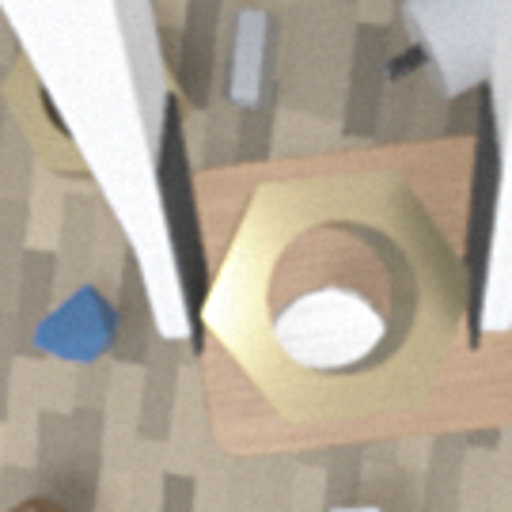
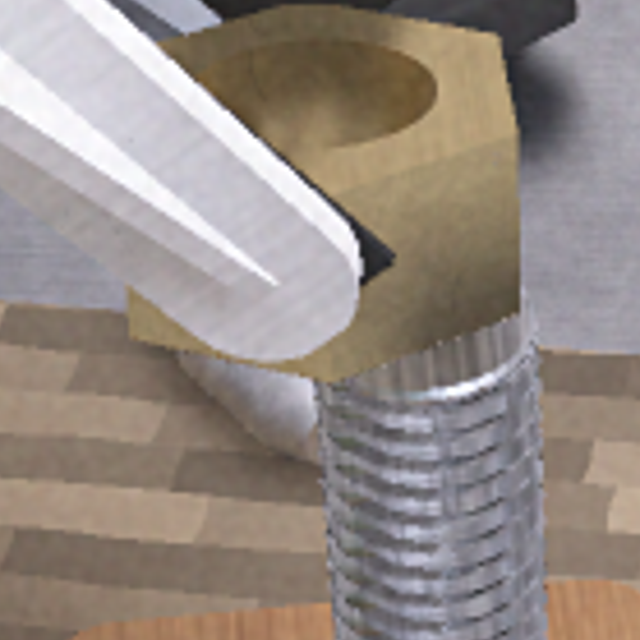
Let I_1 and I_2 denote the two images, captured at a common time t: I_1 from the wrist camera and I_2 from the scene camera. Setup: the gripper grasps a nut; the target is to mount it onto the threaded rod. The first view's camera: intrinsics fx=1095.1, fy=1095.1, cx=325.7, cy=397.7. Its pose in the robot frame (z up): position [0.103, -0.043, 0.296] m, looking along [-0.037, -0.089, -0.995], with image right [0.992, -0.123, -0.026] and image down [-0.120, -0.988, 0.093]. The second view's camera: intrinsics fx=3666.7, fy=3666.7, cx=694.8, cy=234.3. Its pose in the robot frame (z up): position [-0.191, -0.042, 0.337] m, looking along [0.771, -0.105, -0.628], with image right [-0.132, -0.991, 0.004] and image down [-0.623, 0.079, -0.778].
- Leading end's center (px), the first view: (323, 297)
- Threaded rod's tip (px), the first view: (328, 351)
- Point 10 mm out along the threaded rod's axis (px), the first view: (327, 354)
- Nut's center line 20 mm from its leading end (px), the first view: (342, 298)
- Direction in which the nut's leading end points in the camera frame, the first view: [-0.16, -0.09, 0.98]
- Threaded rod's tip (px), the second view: (423, 320)
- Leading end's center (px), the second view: (321, 274)
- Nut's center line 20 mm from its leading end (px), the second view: (313, 96)
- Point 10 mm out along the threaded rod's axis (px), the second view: (419, 244)
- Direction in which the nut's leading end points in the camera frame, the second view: [-0.01, 0.88, 0.48]
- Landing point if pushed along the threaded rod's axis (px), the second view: (325, 325)
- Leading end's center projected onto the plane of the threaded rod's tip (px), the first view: (324, 297)
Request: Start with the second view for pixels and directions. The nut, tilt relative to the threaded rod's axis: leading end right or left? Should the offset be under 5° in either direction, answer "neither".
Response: neither
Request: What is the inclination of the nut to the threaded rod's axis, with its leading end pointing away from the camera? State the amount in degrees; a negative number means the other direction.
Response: -10
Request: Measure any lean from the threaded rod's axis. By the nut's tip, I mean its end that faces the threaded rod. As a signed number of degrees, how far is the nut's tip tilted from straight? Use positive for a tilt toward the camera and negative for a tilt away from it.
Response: +10°
